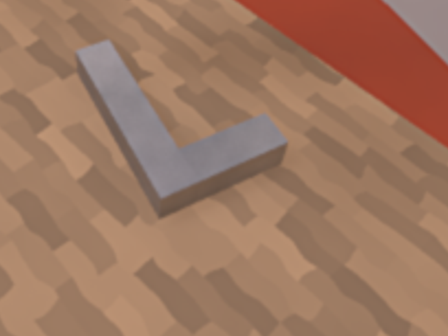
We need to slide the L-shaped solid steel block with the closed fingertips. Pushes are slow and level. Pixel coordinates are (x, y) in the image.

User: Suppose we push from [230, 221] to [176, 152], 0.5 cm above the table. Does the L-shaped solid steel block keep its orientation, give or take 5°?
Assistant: Yes
